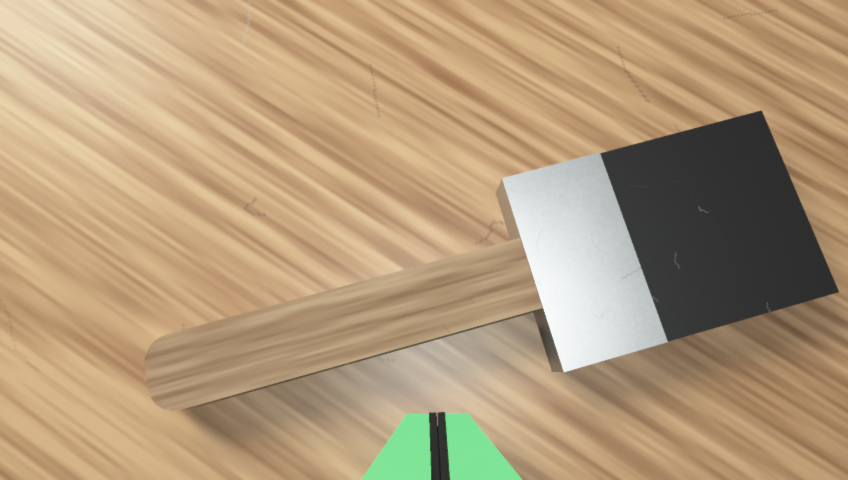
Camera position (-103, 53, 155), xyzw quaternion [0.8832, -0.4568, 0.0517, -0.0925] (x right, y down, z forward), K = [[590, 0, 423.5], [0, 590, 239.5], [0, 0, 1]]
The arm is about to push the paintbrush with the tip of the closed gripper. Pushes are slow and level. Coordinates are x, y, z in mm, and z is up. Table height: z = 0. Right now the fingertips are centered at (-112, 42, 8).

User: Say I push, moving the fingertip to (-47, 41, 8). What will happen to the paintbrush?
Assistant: It slides along with almost no turn.

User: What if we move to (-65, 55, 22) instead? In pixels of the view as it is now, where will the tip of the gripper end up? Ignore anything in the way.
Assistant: (510, 226)
